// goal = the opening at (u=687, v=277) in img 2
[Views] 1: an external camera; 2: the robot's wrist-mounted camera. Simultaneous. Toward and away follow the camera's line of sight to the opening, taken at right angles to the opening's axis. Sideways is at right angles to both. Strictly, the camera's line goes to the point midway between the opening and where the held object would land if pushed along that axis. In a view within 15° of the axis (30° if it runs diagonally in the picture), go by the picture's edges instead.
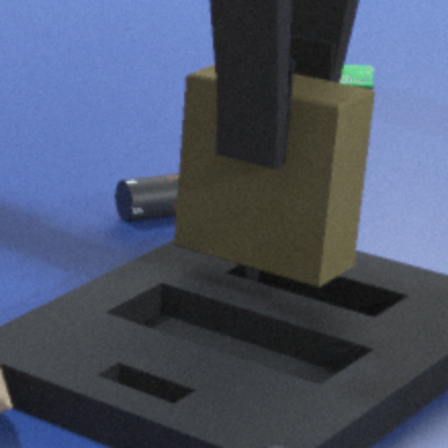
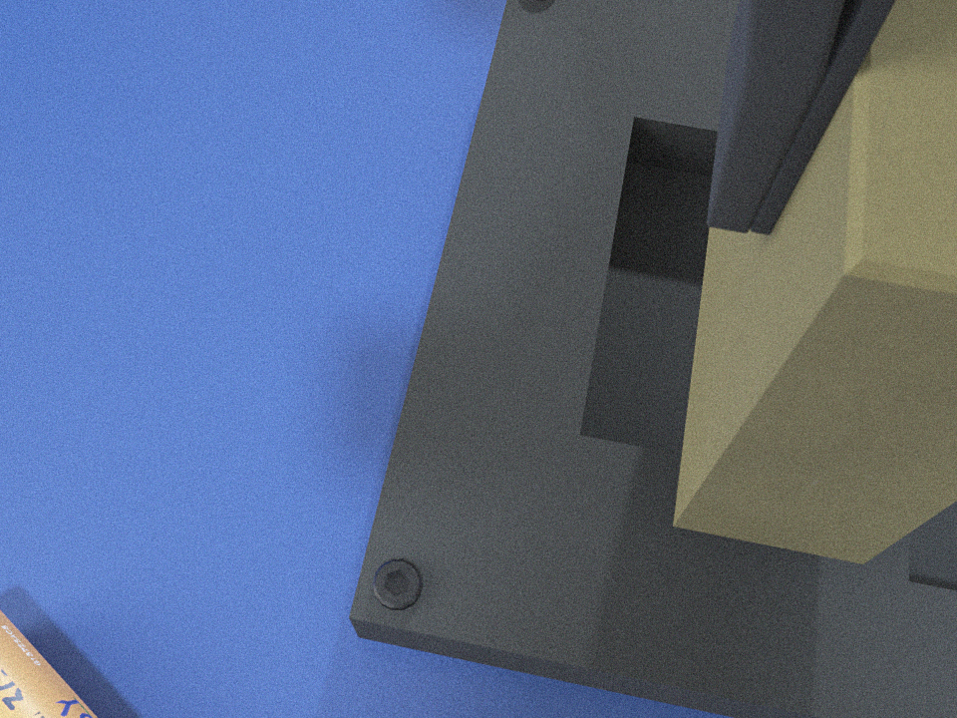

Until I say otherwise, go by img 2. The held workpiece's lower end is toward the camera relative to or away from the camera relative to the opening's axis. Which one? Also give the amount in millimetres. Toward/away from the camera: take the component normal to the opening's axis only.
10 mm toward

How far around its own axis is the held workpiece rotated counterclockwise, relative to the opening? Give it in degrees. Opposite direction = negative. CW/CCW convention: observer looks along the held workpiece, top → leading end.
0

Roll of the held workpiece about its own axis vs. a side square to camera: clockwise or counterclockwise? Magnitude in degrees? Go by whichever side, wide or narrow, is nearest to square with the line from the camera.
24° counterclockwise

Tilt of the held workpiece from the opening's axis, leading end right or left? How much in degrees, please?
0°
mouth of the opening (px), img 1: [314, 283]
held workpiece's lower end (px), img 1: [261, 257]
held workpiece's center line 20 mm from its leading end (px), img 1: [266, 205]
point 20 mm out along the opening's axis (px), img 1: [320, 233]
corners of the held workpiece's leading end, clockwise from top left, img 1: [177, 246], [210, 229], [350, 268], [317, 287]
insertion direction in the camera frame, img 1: [0.03, 0.91, 0.41]
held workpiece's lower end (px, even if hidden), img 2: [781, 346]
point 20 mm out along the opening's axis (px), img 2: [717, 206]
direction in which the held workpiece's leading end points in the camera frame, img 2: [-0.01, 0.43, 0.90]
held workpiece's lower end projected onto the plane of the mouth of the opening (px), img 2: [761, 377]
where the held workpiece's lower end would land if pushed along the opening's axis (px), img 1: [259, 283]
